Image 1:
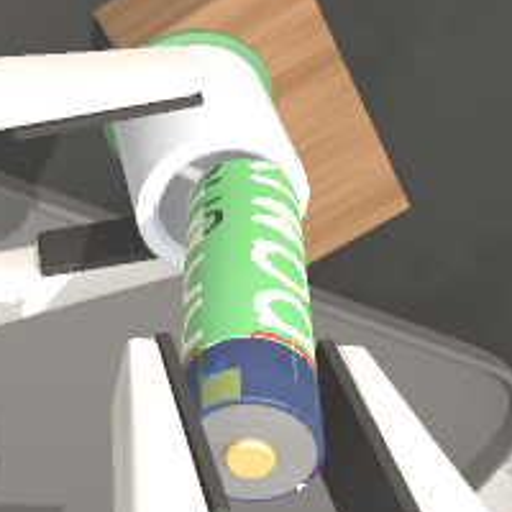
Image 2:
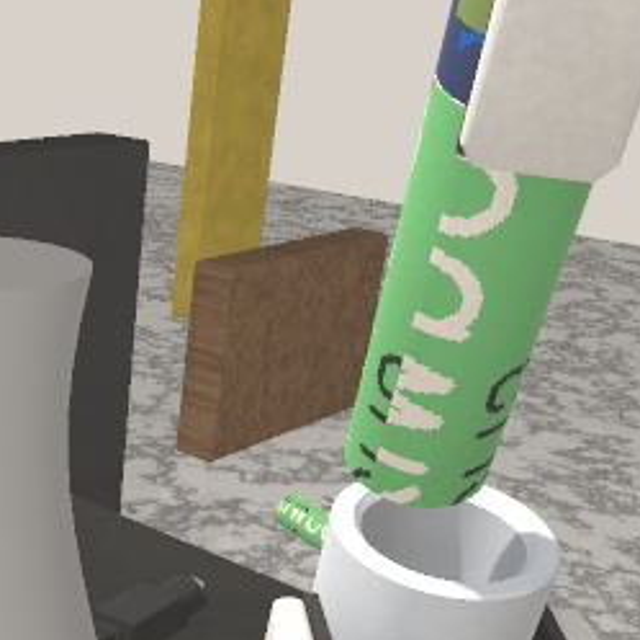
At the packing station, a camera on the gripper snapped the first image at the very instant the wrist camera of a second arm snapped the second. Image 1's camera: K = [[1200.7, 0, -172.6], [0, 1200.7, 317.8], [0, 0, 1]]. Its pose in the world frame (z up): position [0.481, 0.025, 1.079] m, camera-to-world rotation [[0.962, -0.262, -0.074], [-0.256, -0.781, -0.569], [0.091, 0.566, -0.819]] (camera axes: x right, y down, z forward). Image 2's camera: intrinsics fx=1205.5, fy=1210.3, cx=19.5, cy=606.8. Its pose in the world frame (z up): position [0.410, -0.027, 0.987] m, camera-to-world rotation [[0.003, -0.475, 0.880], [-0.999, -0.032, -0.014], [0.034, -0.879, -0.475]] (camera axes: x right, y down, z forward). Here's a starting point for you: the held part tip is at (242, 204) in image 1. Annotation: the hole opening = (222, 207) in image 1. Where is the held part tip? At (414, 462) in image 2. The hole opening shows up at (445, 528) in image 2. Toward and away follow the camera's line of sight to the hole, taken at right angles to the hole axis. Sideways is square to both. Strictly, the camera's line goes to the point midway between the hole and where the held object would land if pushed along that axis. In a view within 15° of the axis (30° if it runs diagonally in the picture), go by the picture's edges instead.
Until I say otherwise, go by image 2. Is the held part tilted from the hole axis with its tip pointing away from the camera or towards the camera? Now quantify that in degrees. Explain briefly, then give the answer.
If it were straight, the held part would be seen about 62° from end-on
It's seen about 51° from end-on
Its tail end leans 62 - 51 = 11° towards the camera, so its tip points away from the camera
Final answer: 11 degrees away
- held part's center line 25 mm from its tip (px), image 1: (245, 312)
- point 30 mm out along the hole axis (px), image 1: (270, 338)
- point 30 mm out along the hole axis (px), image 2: (530, 251)
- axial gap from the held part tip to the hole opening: 6.9 mm
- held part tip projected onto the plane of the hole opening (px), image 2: (398, 518)
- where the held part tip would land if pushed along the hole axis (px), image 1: (231, 178)
